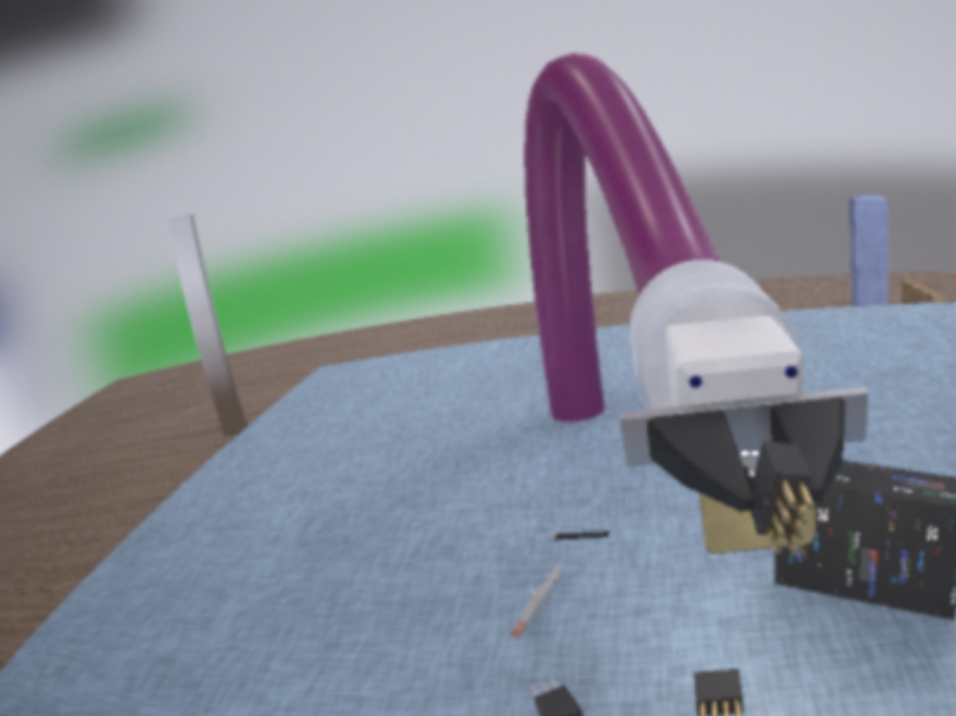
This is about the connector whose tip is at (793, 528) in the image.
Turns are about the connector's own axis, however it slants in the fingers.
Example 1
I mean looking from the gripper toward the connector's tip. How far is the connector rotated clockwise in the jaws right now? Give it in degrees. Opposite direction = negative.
-15
